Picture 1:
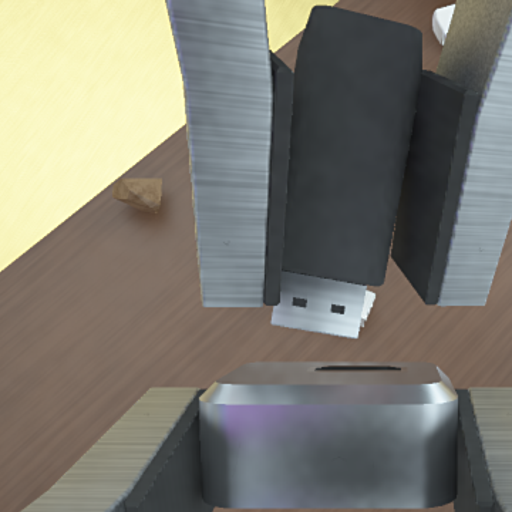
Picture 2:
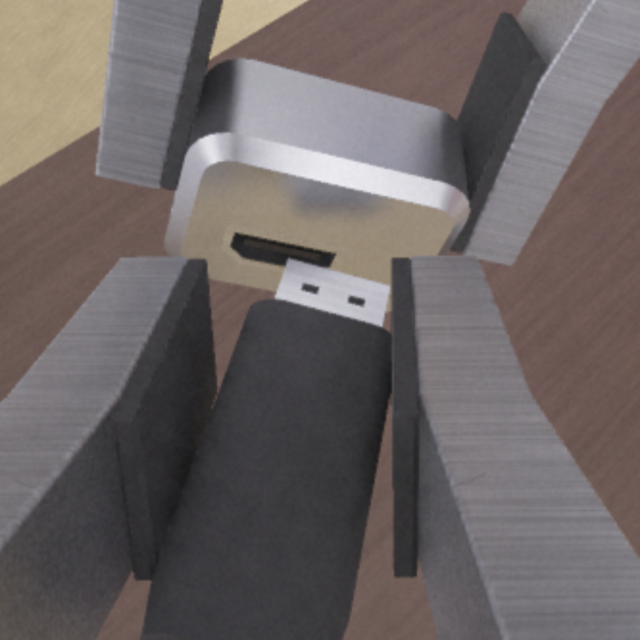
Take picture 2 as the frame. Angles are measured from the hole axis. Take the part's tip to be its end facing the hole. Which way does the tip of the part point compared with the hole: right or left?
Right
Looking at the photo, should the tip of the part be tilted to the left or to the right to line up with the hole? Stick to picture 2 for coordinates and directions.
To the left.
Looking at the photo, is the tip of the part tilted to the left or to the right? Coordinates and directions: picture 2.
To the right.
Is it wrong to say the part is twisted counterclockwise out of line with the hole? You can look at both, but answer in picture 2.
No
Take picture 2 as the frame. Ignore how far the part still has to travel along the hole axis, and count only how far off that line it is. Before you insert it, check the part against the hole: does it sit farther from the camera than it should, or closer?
Closer
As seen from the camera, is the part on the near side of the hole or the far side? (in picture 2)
near
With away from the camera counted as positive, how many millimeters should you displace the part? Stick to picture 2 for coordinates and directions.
3 mm
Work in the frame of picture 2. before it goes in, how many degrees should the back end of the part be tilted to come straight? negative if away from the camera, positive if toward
-3.4°
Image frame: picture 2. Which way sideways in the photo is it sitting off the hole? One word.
right
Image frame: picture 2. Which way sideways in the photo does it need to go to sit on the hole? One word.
left
